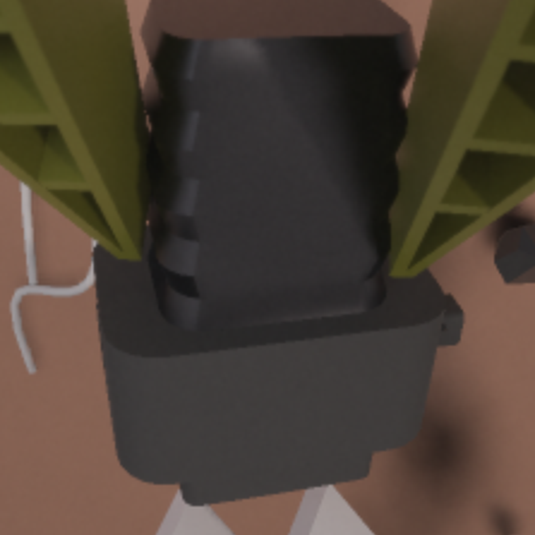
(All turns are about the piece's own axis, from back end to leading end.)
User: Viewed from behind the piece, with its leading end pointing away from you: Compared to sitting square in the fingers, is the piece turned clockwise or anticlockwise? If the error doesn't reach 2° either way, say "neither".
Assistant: Anticlockwise
